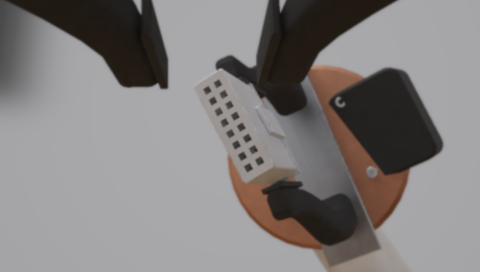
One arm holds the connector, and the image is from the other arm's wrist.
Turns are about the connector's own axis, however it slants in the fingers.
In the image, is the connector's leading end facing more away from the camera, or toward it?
toward

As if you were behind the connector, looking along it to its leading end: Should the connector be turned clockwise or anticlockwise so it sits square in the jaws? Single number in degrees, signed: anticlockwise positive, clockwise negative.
7

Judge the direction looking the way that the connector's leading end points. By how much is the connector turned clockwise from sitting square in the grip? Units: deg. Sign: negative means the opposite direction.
7
